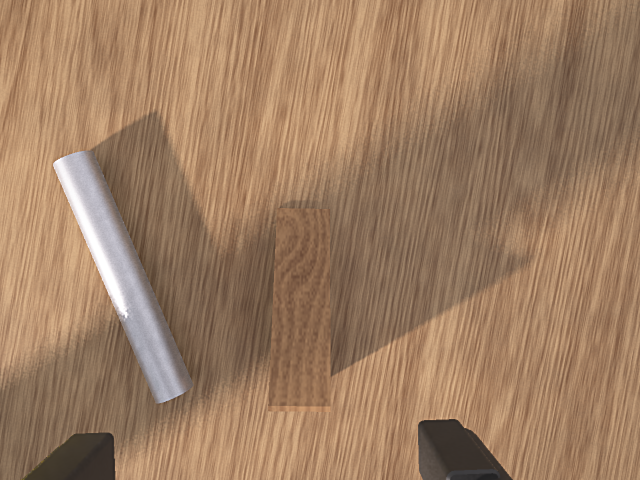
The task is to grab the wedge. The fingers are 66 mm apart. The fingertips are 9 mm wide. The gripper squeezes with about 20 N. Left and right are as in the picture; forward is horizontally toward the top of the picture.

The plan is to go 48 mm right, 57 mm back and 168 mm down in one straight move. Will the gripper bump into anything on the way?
Yes.
